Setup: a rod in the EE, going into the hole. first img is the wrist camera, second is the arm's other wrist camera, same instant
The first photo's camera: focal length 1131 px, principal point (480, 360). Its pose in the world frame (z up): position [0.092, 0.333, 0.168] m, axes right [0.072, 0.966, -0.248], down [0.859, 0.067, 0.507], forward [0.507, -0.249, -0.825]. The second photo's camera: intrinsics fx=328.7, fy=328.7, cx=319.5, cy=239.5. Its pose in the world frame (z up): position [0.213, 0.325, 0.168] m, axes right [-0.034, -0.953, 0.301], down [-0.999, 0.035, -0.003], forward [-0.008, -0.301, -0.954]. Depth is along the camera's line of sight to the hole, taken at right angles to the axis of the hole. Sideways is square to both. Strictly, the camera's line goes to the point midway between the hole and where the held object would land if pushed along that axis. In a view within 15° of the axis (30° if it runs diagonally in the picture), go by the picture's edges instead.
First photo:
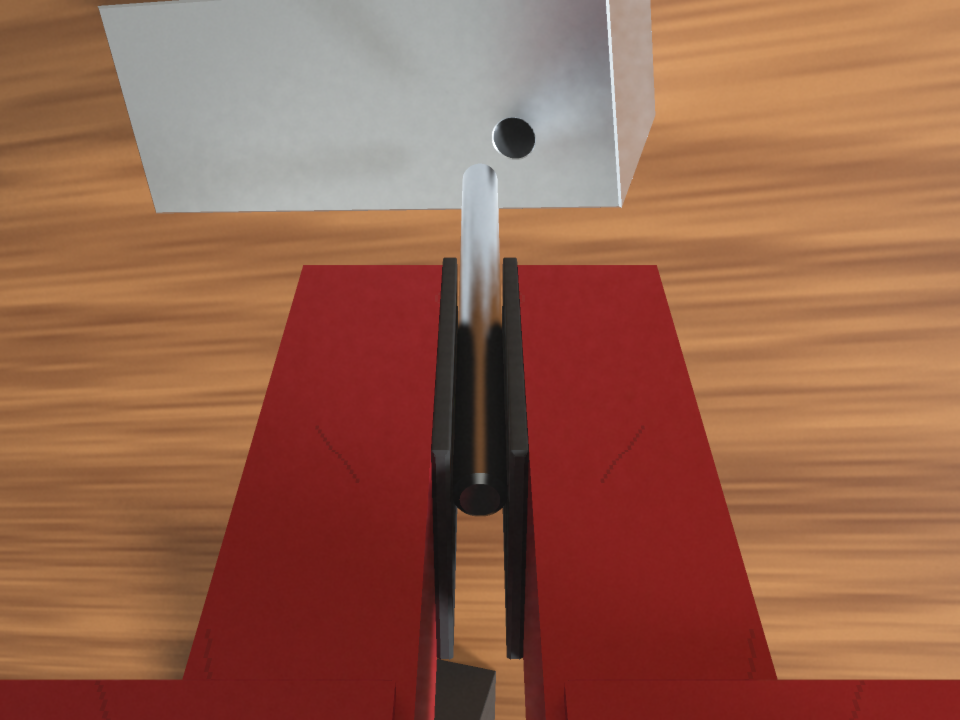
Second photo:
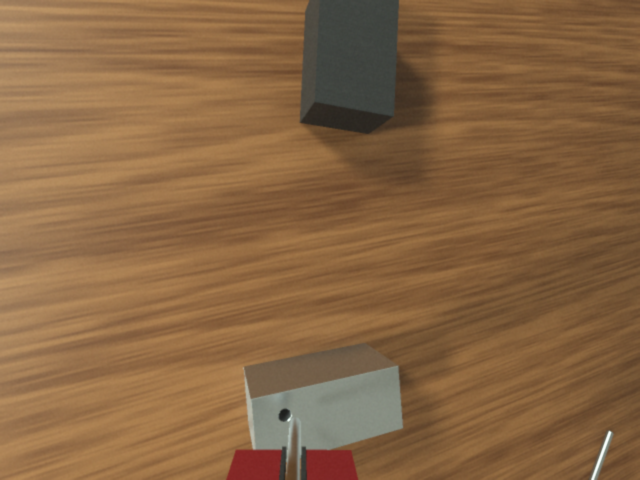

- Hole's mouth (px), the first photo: (513, 138)
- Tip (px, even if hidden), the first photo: (479, 178)
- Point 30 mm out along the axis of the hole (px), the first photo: (449, 238)
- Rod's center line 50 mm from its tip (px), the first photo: (479, 413)
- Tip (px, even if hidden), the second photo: (295, 421)
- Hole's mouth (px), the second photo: (284, 415)
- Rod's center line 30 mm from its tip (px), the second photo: (293, 476)
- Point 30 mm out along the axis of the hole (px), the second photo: (303, 462)
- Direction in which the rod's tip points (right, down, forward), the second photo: [-0.06, 0.02, 1.00]
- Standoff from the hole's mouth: 9.1 mm
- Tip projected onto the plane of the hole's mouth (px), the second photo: (290, 410)
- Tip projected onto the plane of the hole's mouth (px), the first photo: (497, 151)
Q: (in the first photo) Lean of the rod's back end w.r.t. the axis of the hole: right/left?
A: Right
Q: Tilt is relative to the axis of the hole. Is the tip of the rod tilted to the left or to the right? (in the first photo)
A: The tip is tilted to the left.
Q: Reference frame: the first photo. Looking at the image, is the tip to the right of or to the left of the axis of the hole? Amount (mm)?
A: Left, 2.1 mm
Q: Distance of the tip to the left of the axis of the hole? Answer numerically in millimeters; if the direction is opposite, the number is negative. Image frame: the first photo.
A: 2.1
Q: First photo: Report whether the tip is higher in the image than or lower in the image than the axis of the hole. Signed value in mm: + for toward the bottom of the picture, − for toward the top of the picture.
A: 1.9
